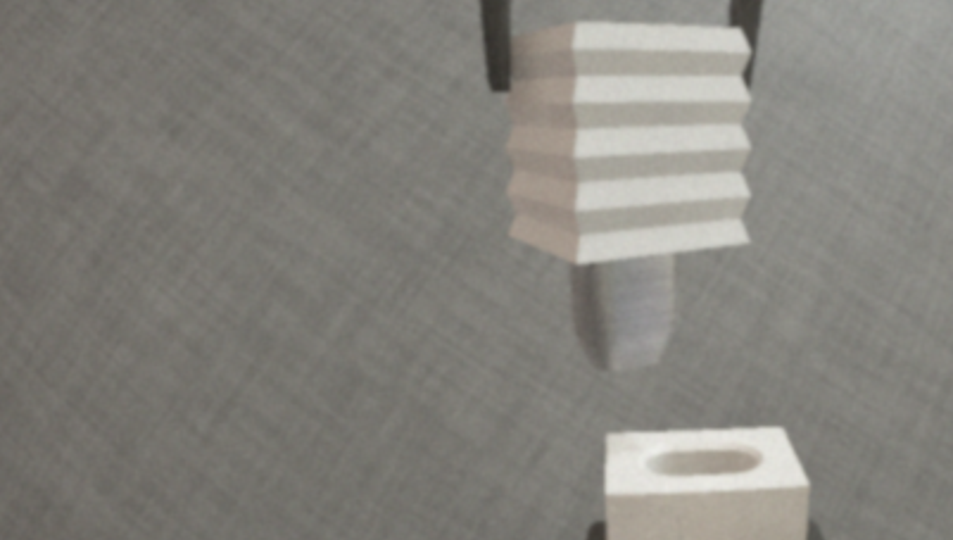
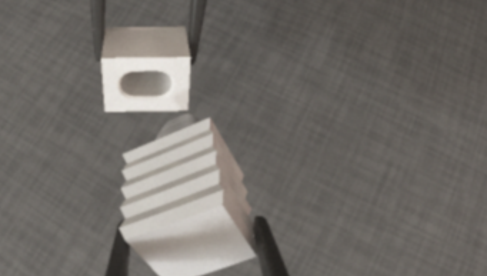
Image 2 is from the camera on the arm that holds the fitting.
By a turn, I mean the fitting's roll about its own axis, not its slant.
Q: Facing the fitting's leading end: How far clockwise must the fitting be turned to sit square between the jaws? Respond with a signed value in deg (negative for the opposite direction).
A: -26
